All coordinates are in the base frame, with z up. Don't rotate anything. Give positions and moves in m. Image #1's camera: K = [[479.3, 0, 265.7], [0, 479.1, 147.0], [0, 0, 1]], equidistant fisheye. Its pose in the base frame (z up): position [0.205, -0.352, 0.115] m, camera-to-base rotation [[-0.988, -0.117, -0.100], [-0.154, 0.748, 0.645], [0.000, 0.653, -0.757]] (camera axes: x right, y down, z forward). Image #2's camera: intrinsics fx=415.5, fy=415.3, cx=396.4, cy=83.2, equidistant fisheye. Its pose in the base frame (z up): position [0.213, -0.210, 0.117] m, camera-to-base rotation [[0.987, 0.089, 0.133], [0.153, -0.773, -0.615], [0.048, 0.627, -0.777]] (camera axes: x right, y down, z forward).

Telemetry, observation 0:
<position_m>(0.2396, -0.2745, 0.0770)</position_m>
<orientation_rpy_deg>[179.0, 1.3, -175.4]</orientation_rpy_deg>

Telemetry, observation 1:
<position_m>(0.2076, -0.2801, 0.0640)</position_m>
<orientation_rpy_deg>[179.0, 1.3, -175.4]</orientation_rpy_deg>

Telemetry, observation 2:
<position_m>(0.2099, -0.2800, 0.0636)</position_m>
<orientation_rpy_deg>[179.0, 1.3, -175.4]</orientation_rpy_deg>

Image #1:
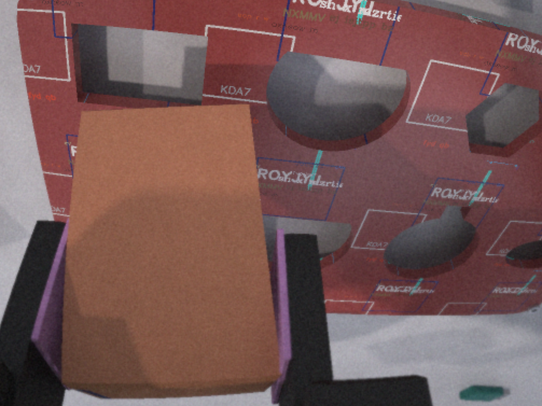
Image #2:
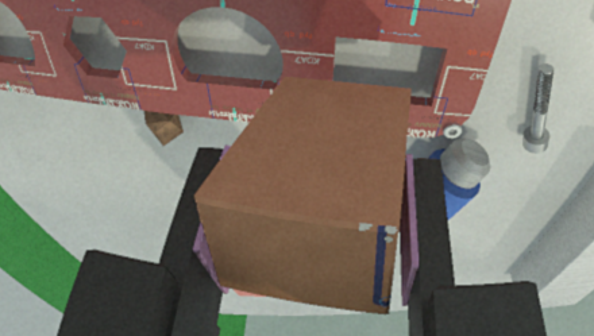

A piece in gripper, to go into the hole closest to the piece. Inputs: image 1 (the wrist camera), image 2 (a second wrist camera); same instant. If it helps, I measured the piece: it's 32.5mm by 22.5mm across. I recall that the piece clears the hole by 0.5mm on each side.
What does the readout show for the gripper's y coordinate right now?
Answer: -0.2800 m
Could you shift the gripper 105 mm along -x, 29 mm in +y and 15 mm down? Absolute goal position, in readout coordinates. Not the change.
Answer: (0.1049, -0.2510, 0.0486)
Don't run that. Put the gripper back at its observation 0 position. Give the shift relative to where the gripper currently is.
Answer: (0.0297, 0.0055, 0.0134)
